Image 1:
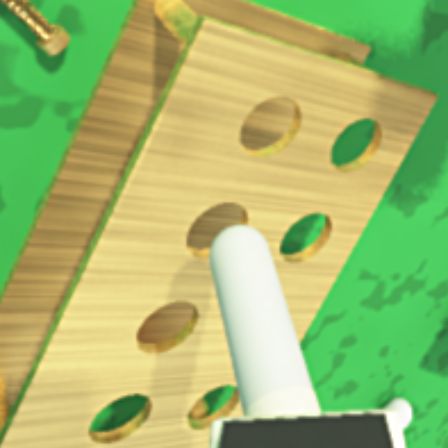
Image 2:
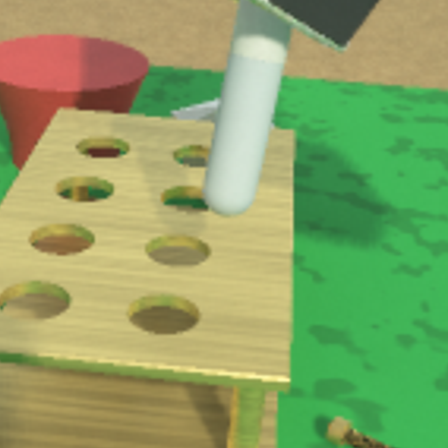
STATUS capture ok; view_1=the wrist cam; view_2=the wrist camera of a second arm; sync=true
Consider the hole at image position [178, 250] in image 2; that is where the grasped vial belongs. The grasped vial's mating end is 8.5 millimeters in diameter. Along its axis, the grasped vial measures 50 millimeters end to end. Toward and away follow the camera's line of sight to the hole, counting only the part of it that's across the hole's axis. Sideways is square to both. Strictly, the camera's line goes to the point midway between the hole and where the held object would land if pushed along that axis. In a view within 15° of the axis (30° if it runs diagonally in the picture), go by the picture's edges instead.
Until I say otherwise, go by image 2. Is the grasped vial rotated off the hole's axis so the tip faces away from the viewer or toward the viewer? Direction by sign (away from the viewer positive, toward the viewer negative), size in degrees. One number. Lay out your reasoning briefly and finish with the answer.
If it were straight, the grasped vial would be seen about 63° from end-on
It's seen about 77° from end-on
Its tail end leans 77 - 63 = 14° away from the viewer, so its tip points toward the viewer
So: -14

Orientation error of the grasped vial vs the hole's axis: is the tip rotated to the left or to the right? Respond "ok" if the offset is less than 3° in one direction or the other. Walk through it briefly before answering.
Tip at (223, 215)
20 mm back along its center line: (250, 88)
If it were straight, that would be at (234, 93)
The difference has a component of 16.6 px to the right
At about 6.67 px/mm, that's 16.6 / 6.67 = 2.5 mm
Its tail end leans asin(2.5 / 20) = 7° that way, so its tip points to the left
So: left

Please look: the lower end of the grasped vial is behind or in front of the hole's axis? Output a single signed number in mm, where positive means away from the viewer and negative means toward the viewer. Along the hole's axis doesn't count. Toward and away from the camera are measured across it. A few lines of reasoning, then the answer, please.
Image 2: tip at (223, 215), hole at (178, 250)
Image 1: tip at (233, 232), hole at (218, 230)
Let g be the gap along the axis, d the offset away from image 2's camera, and s the offset to the right in image 2
s ≈ 7.2 mm
In image 2 it looks 6.0 mm out along the axis: 0.87 g + 0.49 d - 0.01 s = 6.0
In image 1 it looks 1.7 mm across the axis (right is positive): -0.74 d - 0.67 s = 1.7
Solving: g = 11.9 mm, d = -8.8 mm
So: -8.8
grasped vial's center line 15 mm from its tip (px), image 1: (258, 328)
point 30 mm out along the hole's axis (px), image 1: (310, 376)
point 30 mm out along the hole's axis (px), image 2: (187, 82)
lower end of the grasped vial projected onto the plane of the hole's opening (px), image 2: (218, 279)
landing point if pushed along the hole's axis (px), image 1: (201, 184)
